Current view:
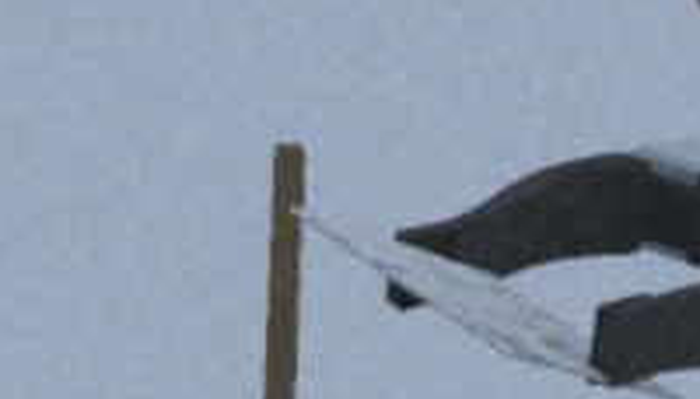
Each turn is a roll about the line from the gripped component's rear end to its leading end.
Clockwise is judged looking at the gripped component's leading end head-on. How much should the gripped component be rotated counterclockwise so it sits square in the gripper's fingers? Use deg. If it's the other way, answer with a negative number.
+11.9
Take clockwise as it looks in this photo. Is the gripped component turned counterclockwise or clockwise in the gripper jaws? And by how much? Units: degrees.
clockwise, 11.9 deg
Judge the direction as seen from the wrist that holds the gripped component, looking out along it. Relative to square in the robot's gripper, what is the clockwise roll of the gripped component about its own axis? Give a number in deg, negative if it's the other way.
-11.9
